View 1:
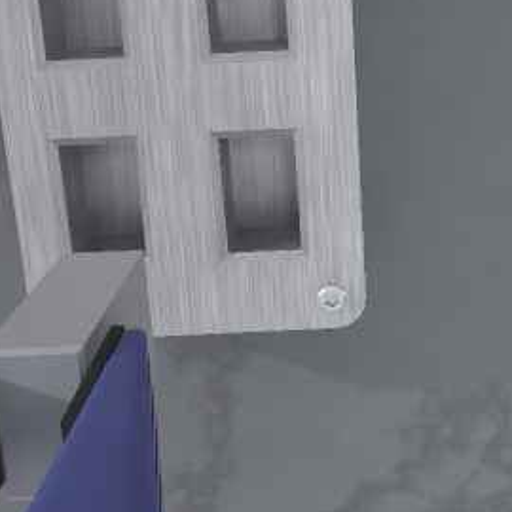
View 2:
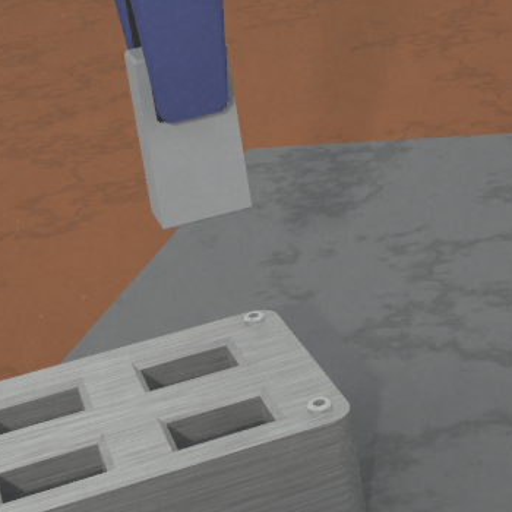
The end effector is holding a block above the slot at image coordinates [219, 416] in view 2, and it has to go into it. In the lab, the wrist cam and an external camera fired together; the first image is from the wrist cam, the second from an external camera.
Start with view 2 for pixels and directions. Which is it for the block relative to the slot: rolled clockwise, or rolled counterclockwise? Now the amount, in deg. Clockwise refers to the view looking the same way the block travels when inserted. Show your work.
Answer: Across its tip, its midline runs from (160, 222) to (241, 201)
Matched to the slot, that would run from (160, 222) to (241, 201)
So it's rolled about 0°
Answer: 0°
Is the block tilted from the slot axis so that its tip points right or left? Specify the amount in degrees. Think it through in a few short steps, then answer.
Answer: Tip at (201, 212)
10 mm back along its center line: (193, 162)
If it were straight, that would be at (193, 162)
The difference has a component of 0.2 px right
At about 5.34 px/mm, that's 0.2 / 5.34 = 0.0 mm
Its back end leans asin(0.0 / 10) = 0° that way
Answer: 0°
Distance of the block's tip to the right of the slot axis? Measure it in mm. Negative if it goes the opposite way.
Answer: +3.3
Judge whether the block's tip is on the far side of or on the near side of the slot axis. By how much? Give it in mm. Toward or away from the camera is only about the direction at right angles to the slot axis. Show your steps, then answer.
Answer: View 2: tip at (201, 212), slot at (219, 416)
View 1: tip at (112, 313), slot at (101, 204)
Let g be the gap along the axis, d the offset away from view 2's camera, and s the offset to the right in view 2
s ≈ 3.3 mm
In view 2 it looks 37.1 mm out along the axis: 0.88 g + 0.47 d = 37.1
In view 1 it looks 9.4 mm across the axis (right is positive): 0.86 d + 0.52 s = 9.4
Solving: g = 37.4 mm, d = 8.9 mm
Answer: far side, 8.9 mm
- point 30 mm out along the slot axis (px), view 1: (56, 263)
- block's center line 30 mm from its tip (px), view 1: (50, 415)
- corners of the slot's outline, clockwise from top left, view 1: (55, 147), (132, 144), (145, 259), (71, 262)
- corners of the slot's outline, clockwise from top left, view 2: (164, 417), (258, 389), (276, 416), (178, 446)
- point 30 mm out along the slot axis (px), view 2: (193, 269)
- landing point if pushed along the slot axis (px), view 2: (232, 390)
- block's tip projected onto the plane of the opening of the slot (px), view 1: (156, 231)
